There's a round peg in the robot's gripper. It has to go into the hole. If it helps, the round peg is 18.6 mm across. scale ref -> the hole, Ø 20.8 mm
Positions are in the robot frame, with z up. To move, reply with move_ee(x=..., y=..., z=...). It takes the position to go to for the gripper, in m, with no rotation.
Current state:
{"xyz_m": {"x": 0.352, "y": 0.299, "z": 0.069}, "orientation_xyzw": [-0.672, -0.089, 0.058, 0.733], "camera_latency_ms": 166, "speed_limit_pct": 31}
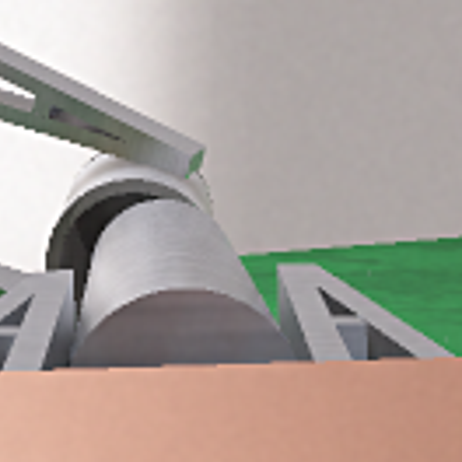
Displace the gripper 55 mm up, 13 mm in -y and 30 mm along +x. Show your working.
Now at {"x": 0.352, "y": 0.299, "z": 0.069}
Move by {"x": 0.030, "y": -0.013, "z": 0.055}
x: 0.352 + 0.030 = 0.382
y: 0.299 - 0.013 = 0.286
z: 0.069 + 0.055 = 0.124
So: move_ee(x=0.382, y=0.286, z=0.124)
